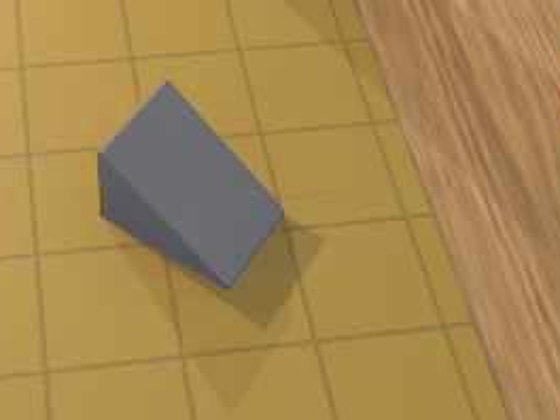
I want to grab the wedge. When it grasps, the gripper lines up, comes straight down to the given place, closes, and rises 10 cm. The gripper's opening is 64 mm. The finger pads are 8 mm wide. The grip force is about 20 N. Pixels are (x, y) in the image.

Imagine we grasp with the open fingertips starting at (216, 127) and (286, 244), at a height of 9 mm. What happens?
It slips out of the fingers as they lift.
